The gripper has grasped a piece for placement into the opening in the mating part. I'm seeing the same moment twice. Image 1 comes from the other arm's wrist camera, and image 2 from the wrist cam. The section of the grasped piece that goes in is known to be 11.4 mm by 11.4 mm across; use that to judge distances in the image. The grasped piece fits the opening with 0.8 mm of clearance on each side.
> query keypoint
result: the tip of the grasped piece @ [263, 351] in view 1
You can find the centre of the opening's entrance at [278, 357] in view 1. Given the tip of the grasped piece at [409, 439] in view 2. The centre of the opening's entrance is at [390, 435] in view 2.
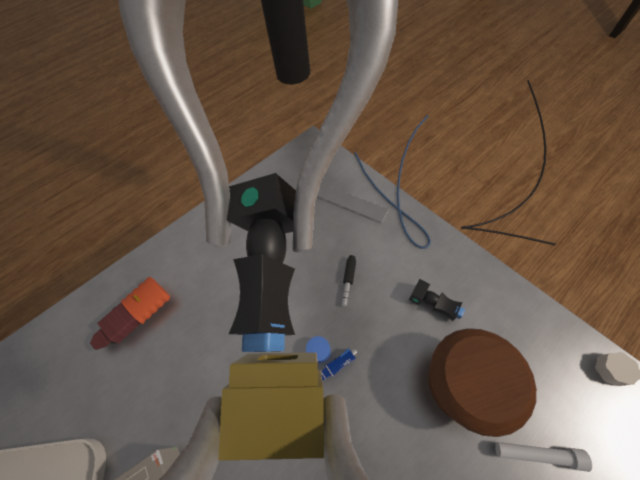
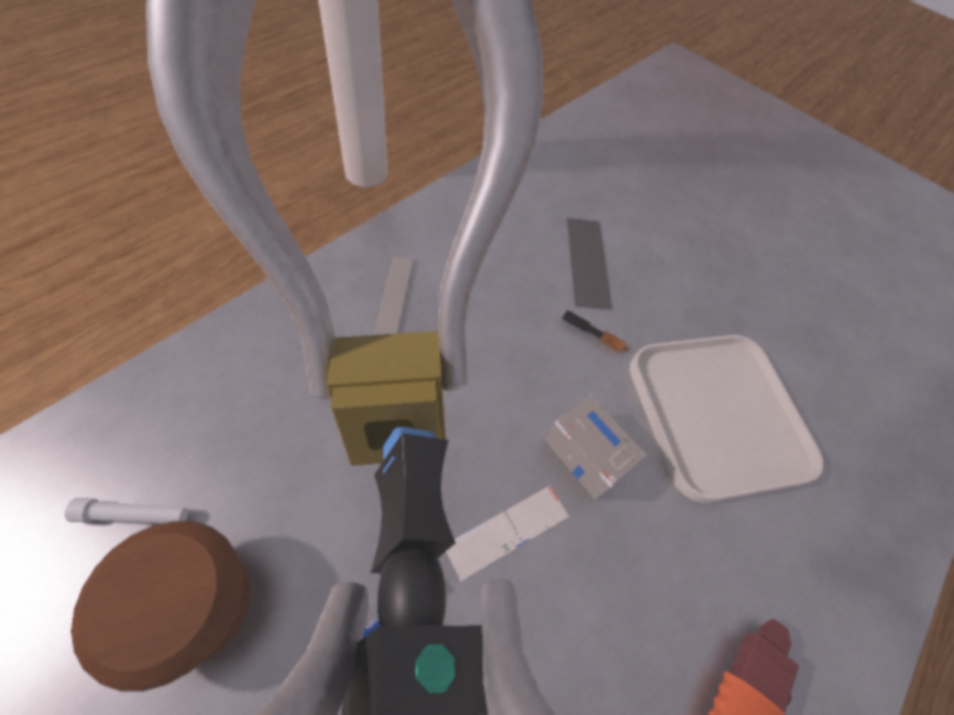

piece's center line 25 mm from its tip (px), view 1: [265, 278]
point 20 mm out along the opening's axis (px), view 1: [279, 296]
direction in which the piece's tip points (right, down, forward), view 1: [0.03, 0.94, -0.33]
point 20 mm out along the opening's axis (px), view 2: [387, 504]
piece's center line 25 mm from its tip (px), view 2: [410, 534]
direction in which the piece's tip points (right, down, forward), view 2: [-0.10, -0.77, 0.63]
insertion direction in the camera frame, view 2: [-0.09, -0.69, 0.72]
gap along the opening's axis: 0.2 cm
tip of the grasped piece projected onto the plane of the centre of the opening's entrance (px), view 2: [409, 433]
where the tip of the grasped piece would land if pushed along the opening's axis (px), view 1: [263, 357]
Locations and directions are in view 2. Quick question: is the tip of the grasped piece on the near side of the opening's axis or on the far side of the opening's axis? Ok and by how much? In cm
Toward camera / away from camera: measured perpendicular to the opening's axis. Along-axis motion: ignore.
near side, 0.1 cm
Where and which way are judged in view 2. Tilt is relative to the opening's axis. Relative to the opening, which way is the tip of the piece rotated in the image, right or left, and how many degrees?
Left, 2 degrees
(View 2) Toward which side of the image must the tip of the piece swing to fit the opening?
Right
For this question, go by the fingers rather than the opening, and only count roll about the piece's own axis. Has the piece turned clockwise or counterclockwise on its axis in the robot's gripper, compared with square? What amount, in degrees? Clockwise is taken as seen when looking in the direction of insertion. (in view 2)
clockwise, 27°
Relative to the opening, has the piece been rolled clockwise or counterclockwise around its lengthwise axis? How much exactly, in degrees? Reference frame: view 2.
clockwise, 26°
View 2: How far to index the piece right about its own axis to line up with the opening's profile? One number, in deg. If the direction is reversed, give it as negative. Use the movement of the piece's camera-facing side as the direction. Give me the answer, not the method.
-26
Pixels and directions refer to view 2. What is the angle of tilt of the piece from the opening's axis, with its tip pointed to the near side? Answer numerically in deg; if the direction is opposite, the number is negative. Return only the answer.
6
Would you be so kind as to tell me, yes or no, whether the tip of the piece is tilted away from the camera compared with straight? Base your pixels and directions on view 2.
No
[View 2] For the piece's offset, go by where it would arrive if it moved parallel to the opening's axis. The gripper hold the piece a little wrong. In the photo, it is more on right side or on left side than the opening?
Right side
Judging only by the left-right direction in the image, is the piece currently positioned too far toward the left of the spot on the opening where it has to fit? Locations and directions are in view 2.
No
